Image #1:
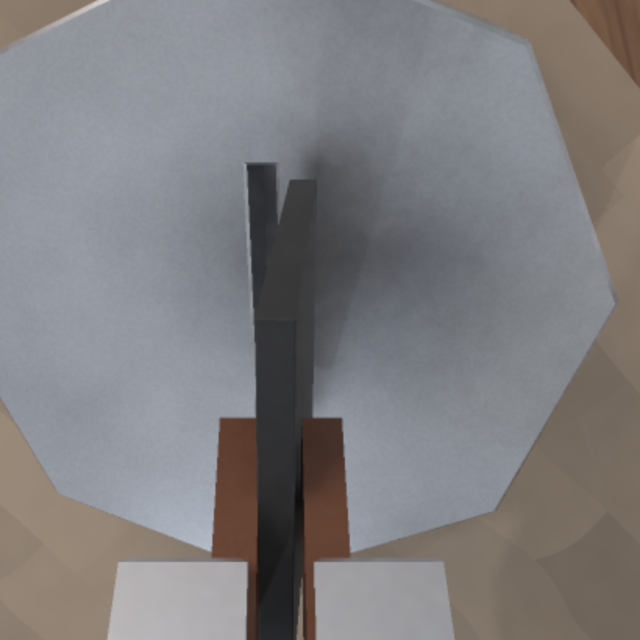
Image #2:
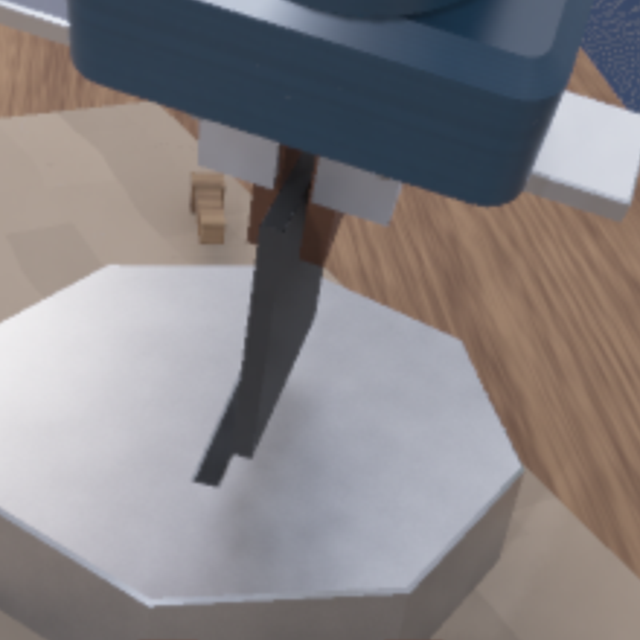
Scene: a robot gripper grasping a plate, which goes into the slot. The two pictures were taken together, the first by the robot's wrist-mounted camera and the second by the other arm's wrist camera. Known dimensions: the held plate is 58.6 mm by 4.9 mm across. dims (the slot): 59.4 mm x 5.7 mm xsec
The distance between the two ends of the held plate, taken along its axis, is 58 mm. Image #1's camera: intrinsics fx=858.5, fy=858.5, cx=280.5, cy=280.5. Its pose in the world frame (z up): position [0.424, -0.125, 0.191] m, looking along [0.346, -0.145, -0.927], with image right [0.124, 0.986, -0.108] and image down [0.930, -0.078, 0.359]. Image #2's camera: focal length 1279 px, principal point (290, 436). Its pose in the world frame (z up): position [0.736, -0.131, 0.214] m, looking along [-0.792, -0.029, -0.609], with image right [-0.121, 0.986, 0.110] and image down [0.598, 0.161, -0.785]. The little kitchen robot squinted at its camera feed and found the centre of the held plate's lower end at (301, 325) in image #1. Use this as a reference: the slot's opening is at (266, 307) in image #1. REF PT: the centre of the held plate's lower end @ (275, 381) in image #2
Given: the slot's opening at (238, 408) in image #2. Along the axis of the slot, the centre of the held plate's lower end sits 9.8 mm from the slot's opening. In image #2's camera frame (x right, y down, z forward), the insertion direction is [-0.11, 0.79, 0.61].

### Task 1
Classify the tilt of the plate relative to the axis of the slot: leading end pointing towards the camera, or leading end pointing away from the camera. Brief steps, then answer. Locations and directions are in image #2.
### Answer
If it were straight, the plate would be seen about 55° from end-on
It's seen about 53° from end-on
Its tail end leans 55 - 53 = 2° towards the camera, so its leading end points away from the camera
So: away

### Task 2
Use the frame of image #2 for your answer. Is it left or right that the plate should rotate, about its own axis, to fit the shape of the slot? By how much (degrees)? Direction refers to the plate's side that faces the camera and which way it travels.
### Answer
right, 2°
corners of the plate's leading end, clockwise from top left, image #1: (289, 178), (317, 179), (312, 453), (288, 452)
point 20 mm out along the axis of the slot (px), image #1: (253, 349)
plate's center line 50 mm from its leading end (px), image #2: (304, 195)
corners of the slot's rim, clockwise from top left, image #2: (256, 341), (277, 345), (218, 486), (193, 480)
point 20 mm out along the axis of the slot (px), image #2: (245, 339)
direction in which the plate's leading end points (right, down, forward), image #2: [-0.13, 0.76, 0.64]
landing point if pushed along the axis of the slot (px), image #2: (271, 414)
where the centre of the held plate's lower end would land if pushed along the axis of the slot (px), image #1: (305, 306)
